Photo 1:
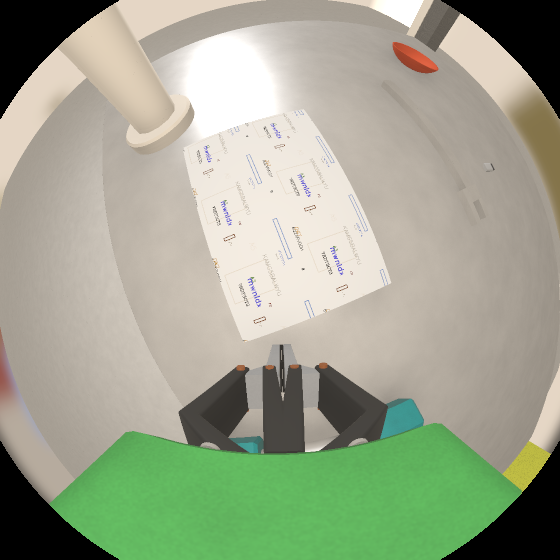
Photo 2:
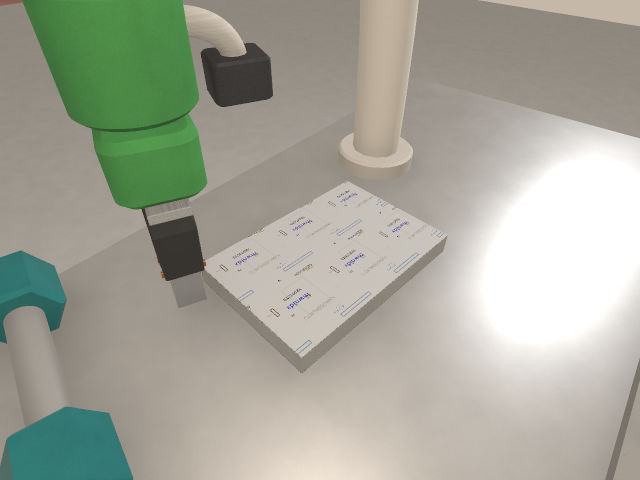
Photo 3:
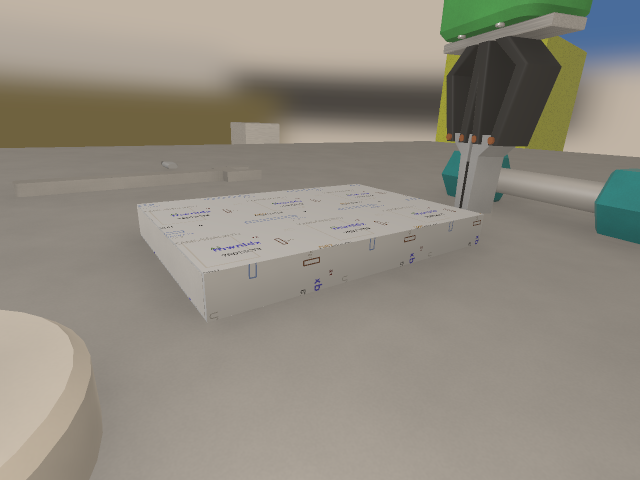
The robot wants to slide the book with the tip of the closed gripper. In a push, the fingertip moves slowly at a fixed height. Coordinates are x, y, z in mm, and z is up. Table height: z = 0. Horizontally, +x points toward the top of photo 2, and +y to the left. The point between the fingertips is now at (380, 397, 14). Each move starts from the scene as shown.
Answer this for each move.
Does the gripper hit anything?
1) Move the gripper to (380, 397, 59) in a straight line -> No.
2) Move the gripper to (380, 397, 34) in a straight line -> No.
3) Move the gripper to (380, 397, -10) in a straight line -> Yes.
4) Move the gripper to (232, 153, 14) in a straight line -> Yes.
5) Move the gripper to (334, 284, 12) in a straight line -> Yes.
